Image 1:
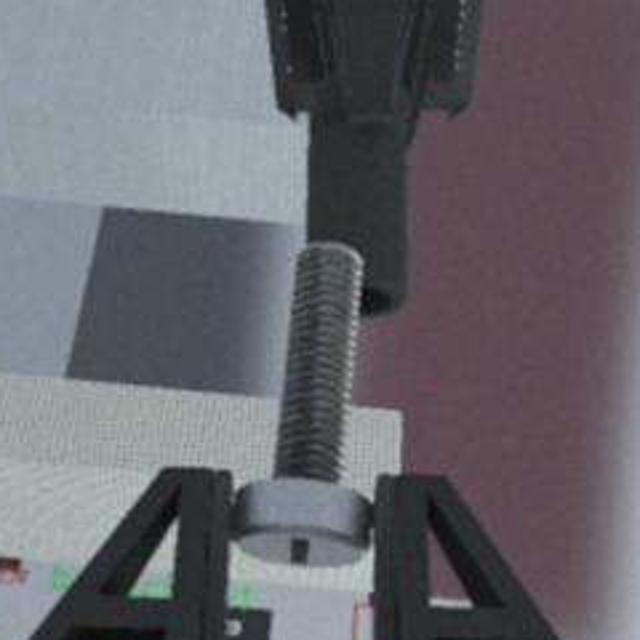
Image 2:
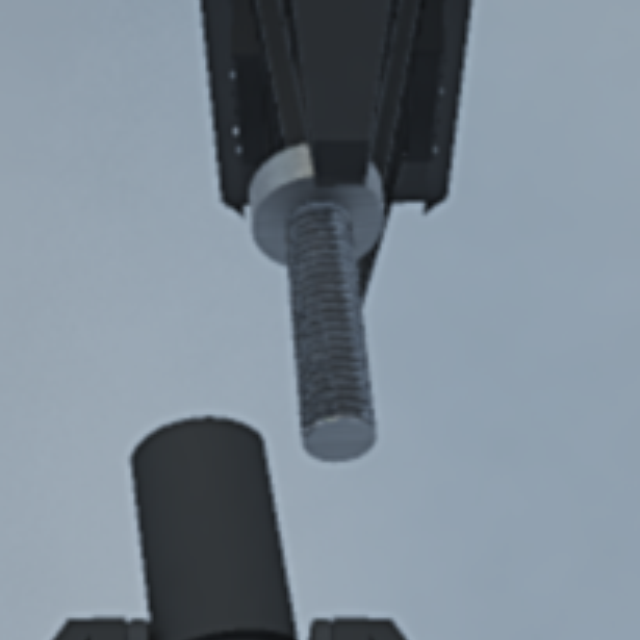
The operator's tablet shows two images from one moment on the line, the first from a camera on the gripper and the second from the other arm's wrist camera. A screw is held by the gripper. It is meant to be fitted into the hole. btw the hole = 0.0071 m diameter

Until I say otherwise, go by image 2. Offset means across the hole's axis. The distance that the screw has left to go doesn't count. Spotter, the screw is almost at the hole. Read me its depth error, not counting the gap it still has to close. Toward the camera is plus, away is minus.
-3.4 mm
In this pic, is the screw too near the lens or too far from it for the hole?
Too far
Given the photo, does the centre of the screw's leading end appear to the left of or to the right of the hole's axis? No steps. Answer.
Right
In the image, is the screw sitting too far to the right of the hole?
Yes
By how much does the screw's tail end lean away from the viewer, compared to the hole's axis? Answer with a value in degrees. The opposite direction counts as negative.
5
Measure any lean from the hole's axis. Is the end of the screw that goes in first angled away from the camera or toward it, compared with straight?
toward
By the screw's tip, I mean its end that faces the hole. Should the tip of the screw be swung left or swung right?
It should be swung right.
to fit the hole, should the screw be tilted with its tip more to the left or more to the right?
right
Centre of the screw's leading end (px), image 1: [329, 258]
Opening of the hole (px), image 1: [355, 301]
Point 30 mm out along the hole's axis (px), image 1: [351, 608]
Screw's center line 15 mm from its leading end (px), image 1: [313, 414]
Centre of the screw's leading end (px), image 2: [339, 442]
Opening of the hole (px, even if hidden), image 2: [197, 450]
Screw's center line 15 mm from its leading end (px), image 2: [324, 293]
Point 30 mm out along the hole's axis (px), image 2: [153, 147]
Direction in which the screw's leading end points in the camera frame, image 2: [0.04, 0.87, -0.50]
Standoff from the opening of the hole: 0.5 mm
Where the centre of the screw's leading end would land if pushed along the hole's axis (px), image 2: [340, 448]
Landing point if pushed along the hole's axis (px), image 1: [329, 253]
